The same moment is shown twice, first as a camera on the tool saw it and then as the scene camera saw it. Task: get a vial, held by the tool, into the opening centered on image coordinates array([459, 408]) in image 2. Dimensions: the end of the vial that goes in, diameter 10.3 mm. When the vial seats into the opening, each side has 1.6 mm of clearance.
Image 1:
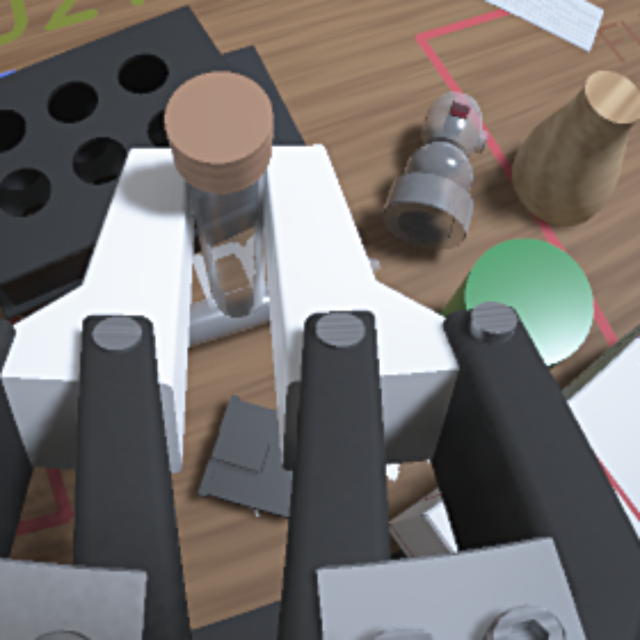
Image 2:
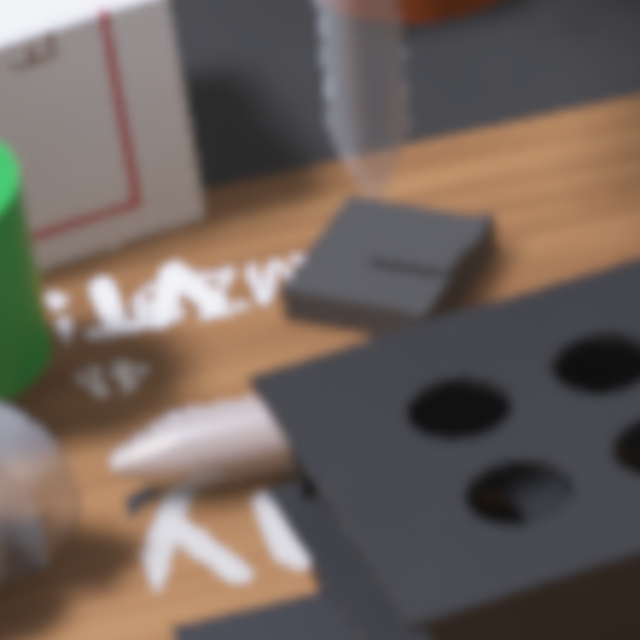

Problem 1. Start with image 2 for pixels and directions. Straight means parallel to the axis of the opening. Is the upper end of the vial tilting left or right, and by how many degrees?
Right, 3 degrees
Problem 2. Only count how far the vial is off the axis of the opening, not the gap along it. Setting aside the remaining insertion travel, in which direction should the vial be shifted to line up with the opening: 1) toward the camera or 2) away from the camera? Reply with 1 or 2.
1
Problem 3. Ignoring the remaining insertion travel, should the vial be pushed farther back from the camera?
No.
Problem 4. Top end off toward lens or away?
away
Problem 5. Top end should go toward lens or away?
toward
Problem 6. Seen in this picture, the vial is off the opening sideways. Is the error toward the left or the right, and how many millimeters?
Toward the left, 7 mm
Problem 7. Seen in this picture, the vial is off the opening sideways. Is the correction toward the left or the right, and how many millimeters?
Toward the right, 7 mm
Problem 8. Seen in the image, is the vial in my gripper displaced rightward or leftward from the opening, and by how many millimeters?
Leftward, 7 mm
